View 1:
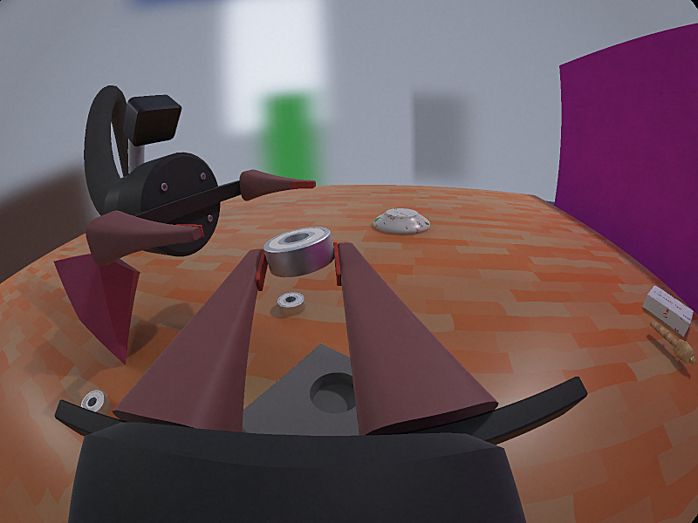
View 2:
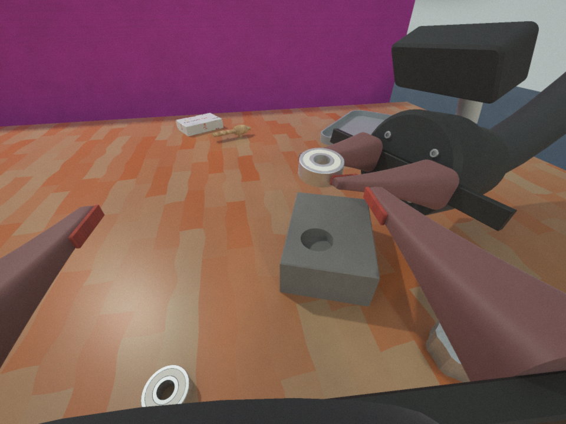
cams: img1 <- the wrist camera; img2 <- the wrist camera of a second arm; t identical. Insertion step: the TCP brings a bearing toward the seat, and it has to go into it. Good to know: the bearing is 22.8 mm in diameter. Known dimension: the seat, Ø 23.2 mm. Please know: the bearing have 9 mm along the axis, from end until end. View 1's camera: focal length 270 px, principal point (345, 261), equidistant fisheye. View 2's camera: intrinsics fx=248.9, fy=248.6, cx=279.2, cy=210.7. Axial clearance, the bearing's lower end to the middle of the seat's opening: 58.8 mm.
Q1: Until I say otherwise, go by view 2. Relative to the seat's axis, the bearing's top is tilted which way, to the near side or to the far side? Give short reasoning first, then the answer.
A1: Lower end at (319, 173)
10 mm back along its center line: (322, 157)
If it were straight, that would be at (321, 156)
The difference has a component of 1.1 px to the near side
At about 0.87 px/mm, that's 1.1 / 0.87 = 1.3 mm
Its top leans asin(1.3 / 10) = 7° that way, so its lower end points to the far side
=> near side
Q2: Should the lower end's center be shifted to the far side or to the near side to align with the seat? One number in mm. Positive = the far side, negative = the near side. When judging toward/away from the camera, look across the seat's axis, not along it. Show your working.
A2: View 2: lower end at (319, 173), seat at (317, 239)
View 1: lower end at (302, 261), seat at (336, 391)
Let g be the gap along the axis, d the offset away from view 2's camera, and s the offset to the right in view 2
s ≈ -3.0 mm
In view 2 it looks 34.5 mm out along the axis: 0.72 g + 0.69 d + 0.01 s = 34.5
In view 1 it looks 43.5 mm out along the axis: 0.6 g - 0.53 d - 0.59 s = 43.5
Solving: g = 59.2 mm, d = -11.7 mm
=> 11.7
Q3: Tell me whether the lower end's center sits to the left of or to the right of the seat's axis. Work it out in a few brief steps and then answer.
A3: Lower end at (319, 173), seat at (317, 239)
Gap along the axis ≈ 58.8 mm
Pushed straight in, it lands at (311, 250)
Its miss has a component of 4.5 px left
Scale that way ≈ 1.46 px/mm
Offset = 4.5 / 1.46 = 3.1 mm
=> left
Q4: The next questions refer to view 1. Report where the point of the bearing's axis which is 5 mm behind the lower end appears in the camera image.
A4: (298, 248)
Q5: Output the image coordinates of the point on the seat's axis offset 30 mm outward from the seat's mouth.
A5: (330, 342)
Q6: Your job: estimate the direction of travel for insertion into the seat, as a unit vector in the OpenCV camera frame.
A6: [0.05, 0.90, 0.43]
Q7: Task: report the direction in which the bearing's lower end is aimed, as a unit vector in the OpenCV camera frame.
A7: [0.17, 0.91, 0.39]
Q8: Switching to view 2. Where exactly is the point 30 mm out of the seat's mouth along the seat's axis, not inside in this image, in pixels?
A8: (321, 205)
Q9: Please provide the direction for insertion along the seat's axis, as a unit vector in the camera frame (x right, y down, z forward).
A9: [0.00, 0.79, 0.61]
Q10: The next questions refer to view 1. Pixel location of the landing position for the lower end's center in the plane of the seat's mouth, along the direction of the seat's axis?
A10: (319, 376)
